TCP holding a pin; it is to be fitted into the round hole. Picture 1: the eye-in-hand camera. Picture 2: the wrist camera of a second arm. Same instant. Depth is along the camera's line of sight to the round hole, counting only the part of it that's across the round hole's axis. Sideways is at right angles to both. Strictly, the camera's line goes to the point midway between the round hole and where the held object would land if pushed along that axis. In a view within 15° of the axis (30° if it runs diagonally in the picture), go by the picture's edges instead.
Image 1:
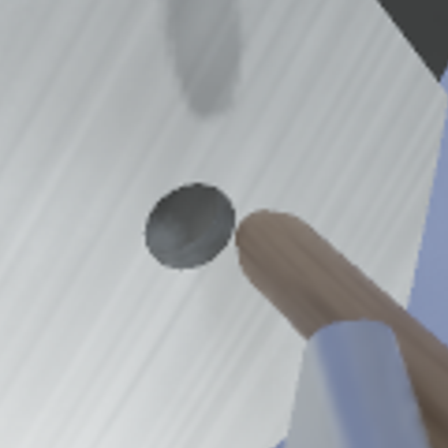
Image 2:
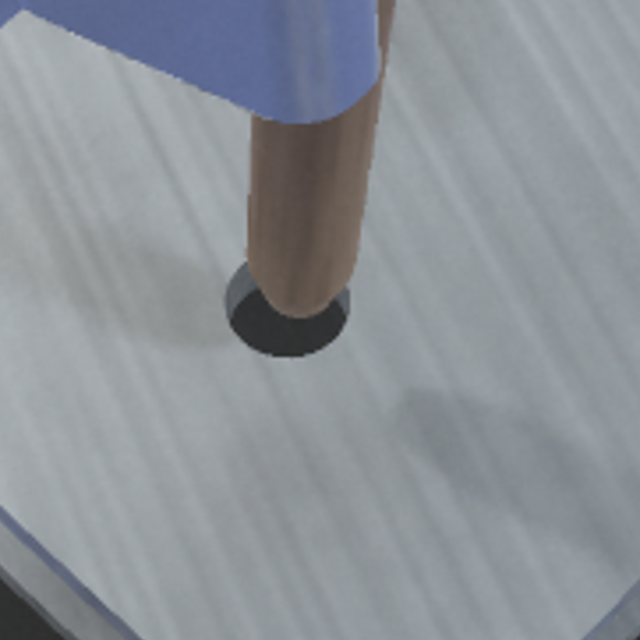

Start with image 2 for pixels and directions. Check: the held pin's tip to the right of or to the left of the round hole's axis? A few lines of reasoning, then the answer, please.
Tip at [298, 285], round hole at [287, 302]
Gap along the axis ≈ 8.9 mm
Pushed straight in, it lands at [300, 356]
Its miss has a component of 10.9 px right
Scale that way ≈ 15.46 px/mm
Offset = 10.9 / 15.46 = 0.7 mm
Answer: Right

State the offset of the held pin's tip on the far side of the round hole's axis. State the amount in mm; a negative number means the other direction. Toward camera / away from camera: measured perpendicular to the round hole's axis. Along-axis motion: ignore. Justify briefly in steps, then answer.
Image 2: tip at [298, 285], round hole at [287, 302]
Image 1: tip at [259, 234], round hole at [190, 227]
Let g be the gap along the axis, d the offset away from image 2's camera, and s the offset to the right in image 2
s ≈ 0.7 mm
In image 2 it looks 0.9 mm out along the axis: 0.5 g + 0.87 d - 0.01 s = 0.9
In image 1 it looks 4.0 mm across the axis (right is positive): -1.0 d - 0.05 s = 4.0
Solving: g = 8.8 mm, d = -4.0 mm
Answer: -4.0

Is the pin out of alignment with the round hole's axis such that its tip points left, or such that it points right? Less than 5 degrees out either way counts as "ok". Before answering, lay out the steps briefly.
Tip at [298, 285]
10 mm back along its center line: [306, 198]
If it were straight, that would be at [297, 192]
The difference has a component of 9.5 px right
At about 18.36 px/mm, that's 9.5 / 18.36 = 0.5 mm
Its rear end leans asin(0.5 / 10) = 3° that way, so its tip points left
Answer: ok
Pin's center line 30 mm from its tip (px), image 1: [424, 391]
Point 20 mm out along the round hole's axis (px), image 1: [276, 334]
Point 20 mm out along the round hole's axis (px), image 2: [282, 118]
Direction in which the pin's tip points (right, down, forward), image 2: [-0.05, 0.32, 0.95]
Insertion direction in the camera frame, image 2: [0.01, 0.36, 0.93]
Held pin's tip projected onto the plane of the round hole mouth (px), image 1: [221, 191]

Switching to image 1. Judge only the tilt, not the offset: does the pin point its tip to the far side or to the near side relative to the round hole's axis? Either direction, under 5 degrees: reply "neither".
neither

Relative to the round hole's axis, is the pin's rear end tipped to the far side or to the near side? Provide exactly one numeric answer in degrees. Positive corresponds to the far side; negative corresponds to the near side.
-3
